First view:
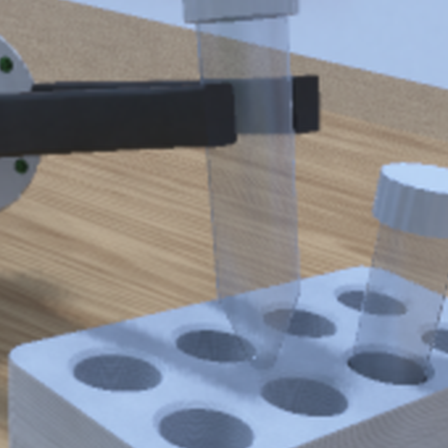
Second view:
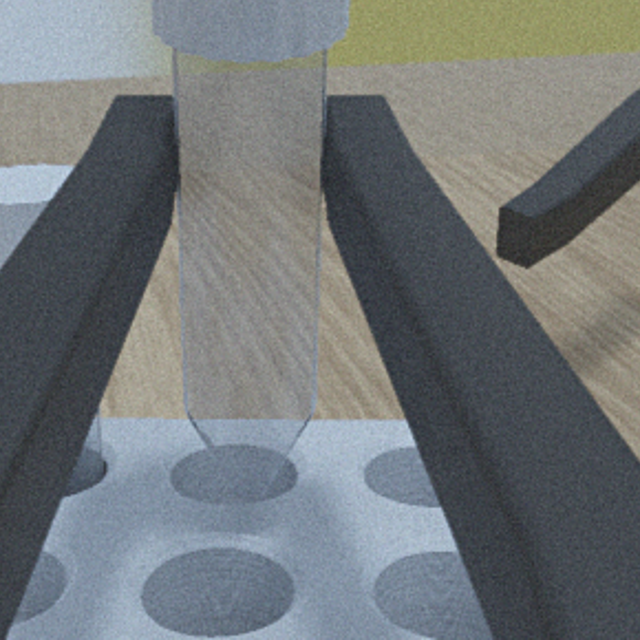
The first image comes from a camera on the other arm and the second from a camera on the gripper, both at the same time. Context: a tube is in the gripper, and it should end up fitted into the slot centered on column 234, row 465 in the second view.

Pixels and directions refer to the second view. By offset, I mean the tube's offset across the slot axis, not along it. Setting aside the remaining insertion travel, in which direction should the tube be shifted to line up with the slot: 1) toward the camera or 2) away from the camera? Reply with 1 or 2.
2
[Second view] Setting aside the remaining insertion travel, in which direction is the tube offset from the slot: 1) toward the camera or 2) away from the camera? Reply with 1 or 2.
1
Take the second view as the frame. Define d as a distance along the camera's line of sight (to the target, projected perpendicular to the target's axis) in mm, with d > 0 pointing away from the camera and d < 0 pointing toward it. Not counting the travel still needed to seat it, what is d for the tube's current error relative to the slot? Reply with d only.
-13.1
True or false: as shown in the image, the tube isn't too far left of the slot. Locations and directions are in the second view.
True
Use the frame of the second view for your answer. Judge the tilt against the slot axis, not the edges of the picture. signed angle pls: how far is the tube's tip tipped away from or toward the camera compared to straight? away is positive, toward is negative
+15°
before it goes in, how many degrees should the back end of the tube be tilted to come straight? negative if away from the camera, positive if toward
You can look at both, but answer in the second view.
-15°
